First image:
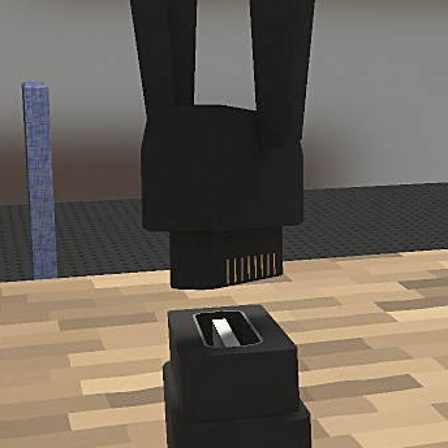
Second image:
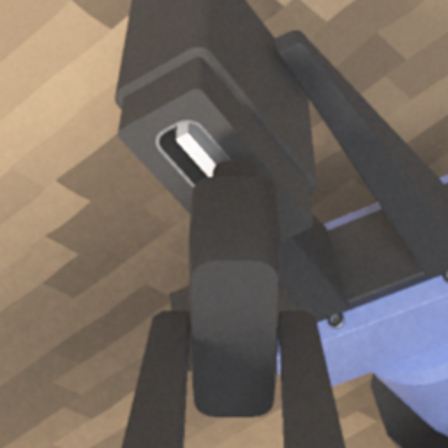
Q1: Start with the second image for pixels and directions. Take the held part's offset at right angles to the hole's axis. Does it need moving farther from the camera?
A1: No.

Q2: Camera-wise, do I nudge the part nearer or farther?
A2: nearer

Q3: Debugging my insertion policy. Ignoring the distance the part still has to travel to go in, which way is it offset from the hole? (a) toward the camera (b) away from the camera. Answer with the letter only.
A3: b

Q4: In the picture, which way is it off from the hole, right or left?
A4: right

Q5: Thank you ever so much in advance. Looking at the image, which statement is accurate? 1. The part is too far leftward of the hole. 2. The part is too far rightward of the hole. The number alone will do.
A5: 2

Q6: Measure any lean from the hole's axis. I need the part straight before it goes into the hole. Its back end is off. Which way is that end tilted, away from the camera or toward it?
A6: Toward the camera.

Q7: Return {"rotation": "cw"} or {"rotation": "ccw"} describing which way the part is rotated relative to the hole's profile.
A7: {"rotation": "cw"}

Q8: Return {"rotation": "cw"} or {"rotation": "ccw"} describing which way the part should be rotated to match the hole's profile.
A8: {"rotation": "ccw"}

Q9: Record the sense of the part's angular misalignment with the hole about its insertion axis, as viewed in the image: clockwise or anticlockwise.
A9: clockwise
